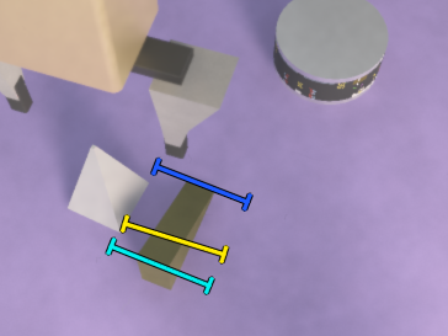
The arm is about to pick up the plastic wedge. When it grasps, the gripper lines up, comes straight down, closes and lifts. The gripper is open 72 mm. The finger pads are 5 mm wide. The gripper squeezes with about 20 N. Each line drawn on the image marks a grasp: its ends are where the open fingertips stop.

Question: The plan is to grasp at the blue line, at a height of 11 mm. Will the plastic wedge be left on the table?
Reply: Yes
